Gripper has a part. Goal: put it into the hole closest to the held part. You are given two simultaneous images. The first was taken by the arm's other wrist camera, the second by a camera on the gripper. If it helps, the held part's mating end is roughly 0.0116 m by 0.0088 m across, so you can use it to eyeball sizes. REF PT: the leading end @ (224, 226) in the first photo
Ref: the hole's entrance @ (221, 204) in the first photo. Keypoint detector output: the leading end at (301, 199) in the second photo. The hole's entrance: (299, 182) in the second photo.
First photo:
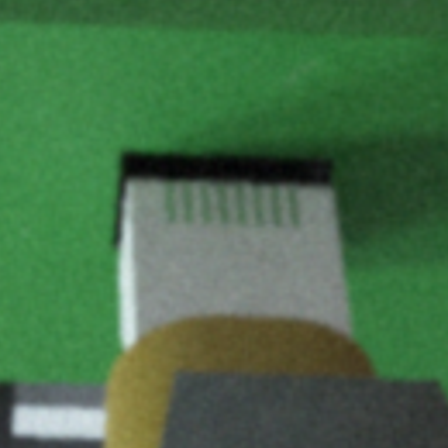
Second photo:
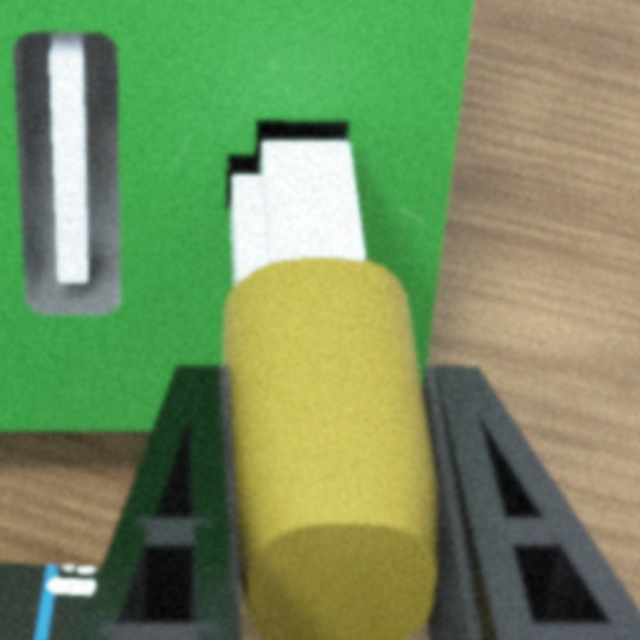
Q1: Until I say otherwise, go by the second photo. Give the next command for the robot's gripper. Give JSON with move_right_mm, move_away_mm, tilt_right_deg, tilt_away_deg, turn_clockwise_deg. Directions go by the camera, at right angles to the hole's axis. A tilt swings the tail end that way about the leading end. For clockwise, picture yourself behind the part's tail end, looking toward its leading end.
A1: {"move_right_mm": -0.1, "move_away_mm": 0.0, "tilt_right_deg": 0, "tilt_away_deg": 0, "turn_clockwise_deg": 0}
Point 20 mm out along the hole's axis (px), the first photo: (241, 440)
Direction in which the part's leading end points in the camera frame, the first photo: [-0.01, -0.63, 0.78]
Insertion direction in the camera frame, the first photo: [-0.01, -0.63, 0.78]
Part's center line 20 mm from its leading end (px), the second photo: (318, 372)
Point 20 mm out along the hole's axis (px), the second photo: (316, 351)
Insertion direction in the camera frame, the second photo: [0.00, -0.63, 0.78]
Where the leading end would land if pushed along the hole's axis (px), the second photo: (299, 182)
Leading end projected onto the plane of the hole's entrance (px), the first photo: (222, 203)

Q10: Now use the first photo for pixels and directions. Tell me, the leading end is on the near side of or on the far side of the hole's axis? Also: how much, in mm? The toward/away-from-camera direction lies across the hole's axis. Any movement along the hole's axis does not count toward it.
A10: 0 mm
